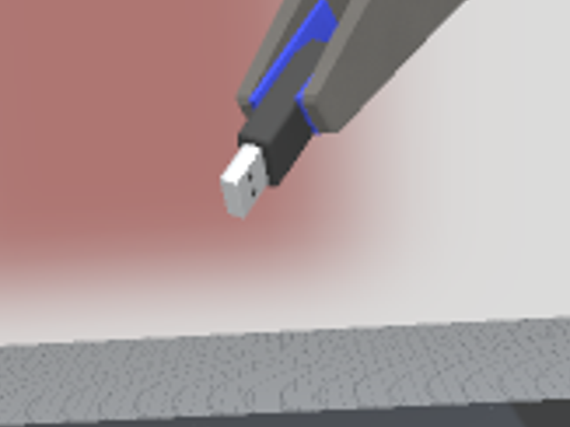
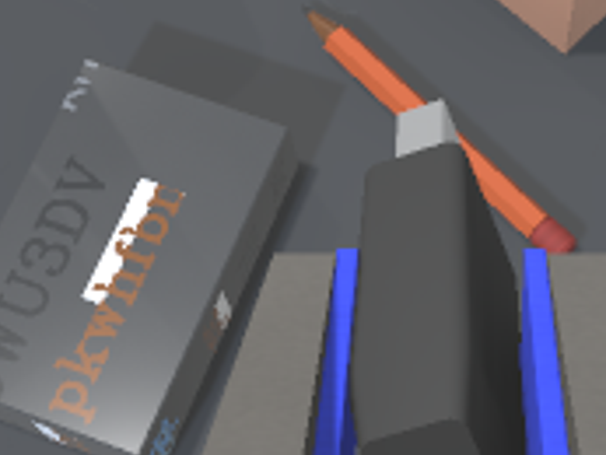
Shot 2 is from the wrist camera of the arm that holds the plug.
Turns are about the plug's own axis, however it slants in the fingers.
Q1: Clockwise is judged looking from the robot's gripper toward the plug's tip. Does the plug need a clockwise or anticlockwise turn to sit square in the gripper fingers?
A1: Clockwise
